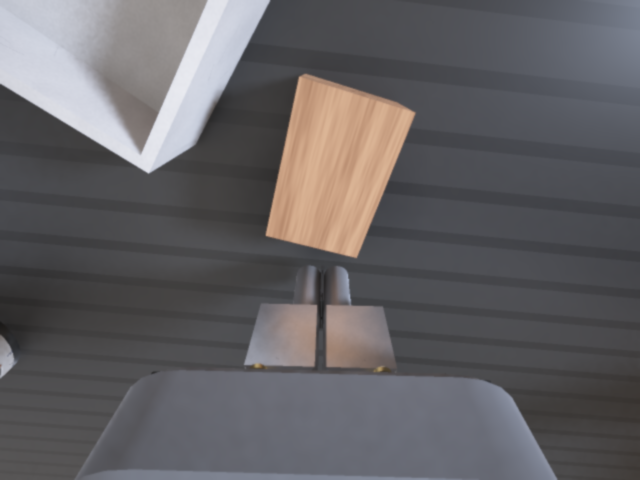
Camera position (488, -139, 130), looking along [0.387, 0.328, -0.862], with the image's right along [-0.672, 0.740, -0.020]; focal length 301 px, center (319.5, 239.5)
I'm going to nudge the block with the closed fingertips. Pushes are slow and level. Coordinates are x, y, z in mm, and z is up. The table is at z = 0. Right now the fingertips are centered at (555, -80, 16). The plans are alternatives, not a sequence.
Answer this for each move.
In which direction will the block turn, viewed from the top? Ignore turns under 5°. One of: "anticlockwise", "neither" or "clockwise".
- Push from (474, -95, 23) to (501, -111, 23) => anticlockwise
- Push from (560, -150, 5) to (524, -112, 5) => anticlockwise
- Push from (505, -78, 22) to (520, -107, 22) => clockwise
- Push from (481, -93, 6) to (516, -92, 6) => clockwise
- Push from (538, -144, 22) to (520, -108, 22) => anticlockwise
